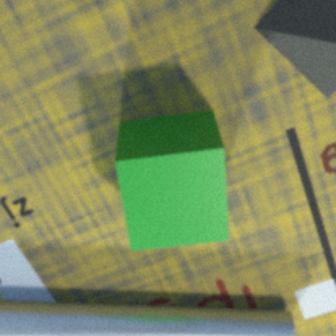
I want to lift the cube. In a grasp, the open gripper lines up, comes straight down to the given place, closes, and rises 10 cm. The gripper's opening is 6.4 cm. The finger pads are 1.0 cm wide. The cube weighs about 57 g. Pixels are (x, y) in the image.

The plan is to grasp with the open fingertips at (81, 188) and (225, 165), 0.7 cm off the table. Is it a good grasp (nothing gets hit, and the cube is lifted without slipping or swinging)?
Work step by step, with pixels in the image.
Way in: clear.
The fingers overlap it by 3.3 cm from their tips.
Width at the pads: 3.9 cm
Once gripped, the pads press on it head-on.
Weight: about 57 g
Center of mass: (172, 179), 0.4 cm horizontally from the middle of where it's gripped
The pads can hold that.
Answer: Yes.
